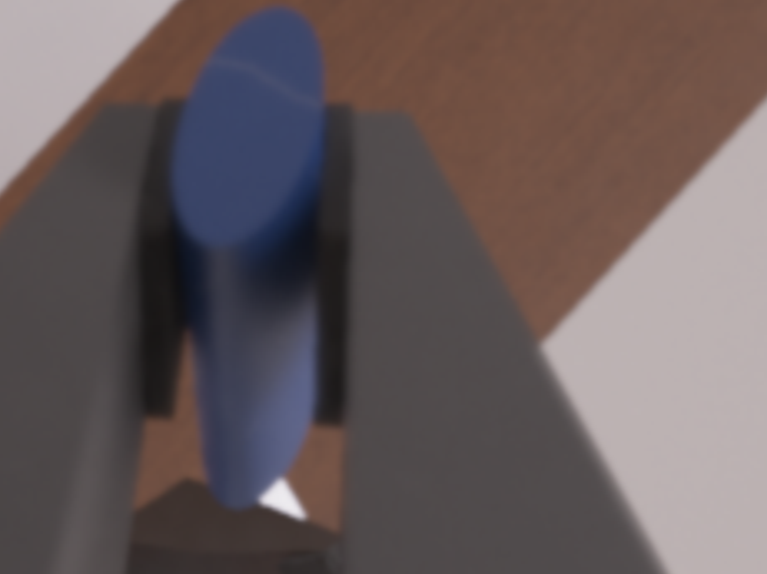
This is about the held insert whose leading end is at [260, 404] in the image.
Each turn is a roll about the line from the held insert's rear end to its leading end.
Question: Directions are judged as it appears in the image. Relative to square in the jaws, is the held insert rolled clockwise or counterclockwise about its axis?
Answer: Clockwise

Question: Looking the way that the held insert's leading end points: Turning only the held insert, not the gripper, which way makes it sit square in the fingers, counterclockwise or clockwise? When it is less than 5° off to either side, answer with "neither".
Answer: Counterclockwise
